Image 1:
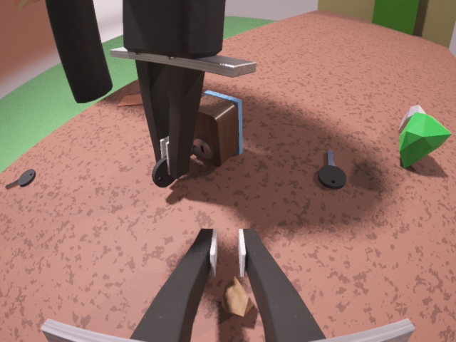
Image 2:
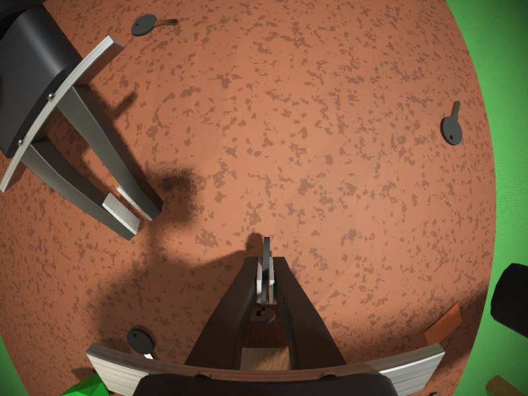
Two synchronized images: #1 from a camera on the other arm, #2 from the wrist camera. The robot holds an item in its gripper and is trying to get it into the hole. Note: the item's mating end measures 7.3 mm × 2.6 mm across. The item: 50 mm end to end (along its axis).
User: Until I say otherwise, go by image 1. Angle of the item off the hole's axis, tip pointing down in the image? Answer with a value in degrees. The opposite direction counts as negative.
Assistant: +2

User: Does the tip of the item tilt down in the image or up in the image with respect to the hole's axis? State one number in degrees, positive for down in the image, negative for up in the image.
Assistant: +2

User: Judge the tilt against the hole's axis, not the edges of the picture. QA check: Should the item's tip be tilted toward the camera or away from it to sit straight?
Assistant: The tip should be tilted 2° away from the camera.

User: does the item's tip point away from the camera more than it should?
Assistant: no

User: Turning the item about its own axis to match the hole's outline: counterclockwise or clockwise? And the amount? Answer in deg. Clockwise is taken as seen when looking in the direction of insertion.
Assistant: Hard to tell from this view: somewhere between 20° clockwise and 8° counterclockwise. I'd look again from closer, or from another side.
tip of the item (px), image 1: [198, 147]
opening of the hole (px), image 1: [202, 149]
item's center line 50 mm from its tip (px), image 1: [154, 181]
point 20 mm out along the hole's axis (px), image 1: [187, 162]
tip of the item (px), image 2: [262, 312]
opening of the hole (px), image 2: [258, 313]
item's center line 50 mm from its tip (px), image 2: [266, 237]
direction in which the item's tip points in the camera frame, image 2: [-0.05, 1.00, 0.00]
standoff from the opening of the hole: 1.9 mm
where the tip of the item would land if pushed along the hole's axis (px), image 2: [262, 315]
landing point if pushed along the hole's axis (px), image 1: [199, 145]

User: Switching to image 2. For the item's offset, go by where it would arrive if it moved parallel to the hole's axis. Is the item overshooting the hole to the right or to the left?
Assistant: right
